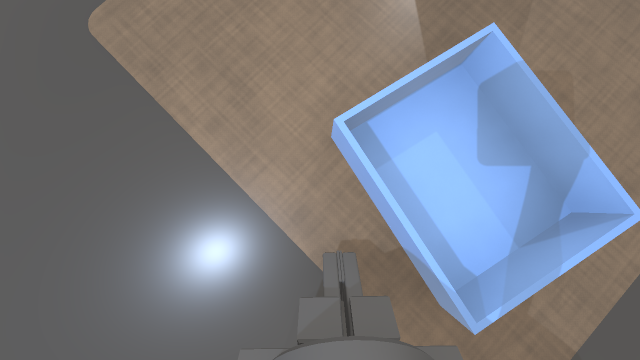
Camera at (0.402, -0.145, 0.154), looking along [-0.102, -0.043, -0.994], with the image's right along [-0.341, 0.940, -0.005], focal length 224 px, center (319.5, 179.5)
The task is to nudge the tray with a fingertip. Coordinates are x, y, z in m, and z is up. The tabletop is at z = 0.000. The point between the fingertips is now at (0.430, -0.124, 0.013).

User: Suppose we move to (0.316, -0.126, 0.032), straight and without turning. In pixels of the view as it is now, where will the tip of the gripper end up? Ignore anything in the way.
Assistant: (404, 75)

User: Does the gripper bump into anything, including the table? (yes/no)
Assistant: yes

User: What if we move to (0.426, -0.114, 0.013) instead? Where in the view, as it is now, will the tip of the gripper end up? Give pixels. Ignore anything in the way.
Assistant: (356, 259)
